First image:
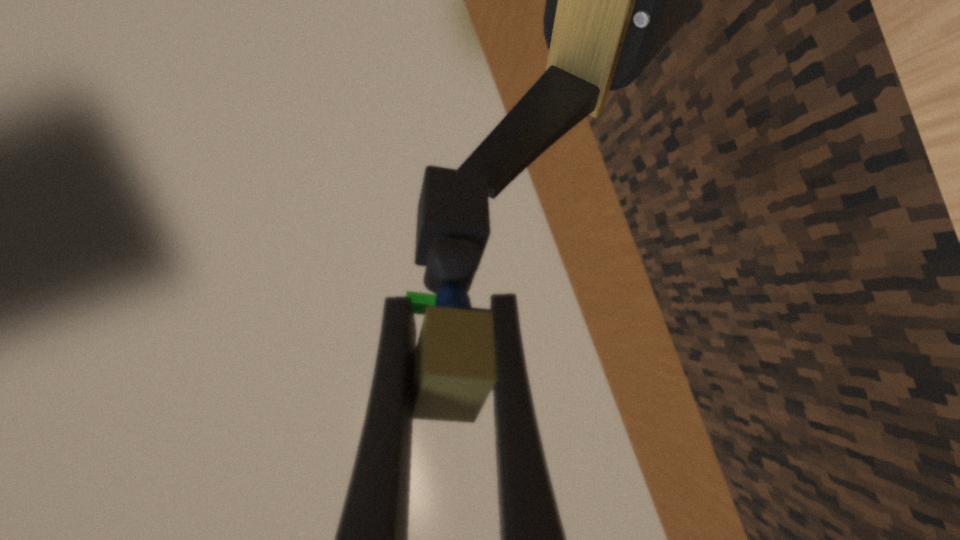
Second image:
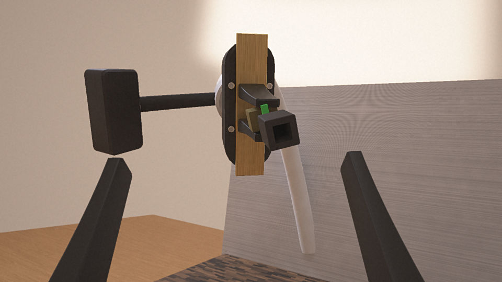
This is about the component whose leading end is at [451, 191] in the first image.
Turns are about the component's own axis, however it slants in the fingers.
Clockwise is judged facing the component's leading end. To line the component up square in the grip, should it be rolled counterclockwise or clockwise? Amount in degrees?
13° clockwise
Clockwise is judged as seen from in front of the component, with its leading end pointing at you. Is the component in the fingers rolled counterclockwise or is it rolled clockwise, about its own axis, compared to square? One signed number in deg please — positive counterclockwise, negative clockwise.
13
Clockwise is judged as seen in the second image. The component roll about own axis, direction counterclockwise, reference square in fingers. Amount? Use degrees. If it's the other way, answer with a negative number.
13
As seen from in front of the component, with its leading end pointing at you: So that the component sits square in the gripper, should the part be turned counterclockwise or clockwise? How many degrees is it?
13° clockwise
